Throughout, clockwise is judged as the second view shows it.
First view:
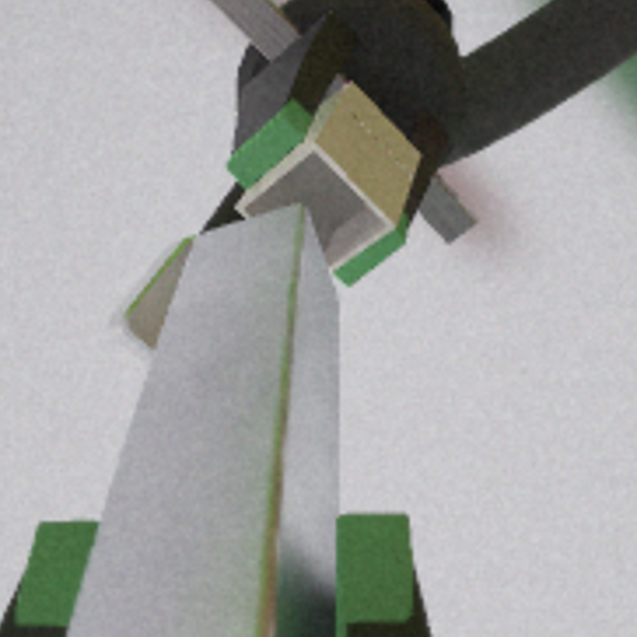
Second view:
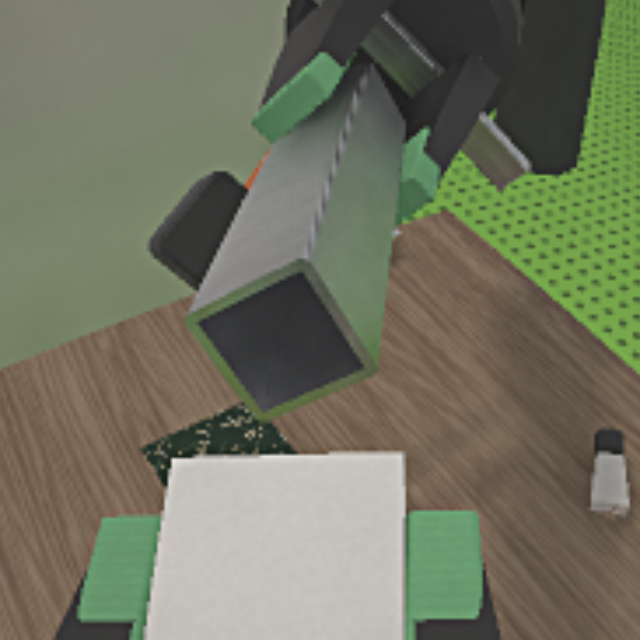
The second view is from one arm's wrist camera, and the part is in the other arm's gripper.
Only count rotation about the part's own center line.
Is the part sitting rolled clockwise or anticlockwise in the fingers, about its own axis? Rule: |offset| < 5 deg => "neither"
Clockwise
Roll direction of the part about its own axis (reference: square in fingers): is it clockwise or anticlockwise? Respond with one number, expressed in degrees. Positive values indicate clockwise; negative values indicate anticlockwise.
15.2
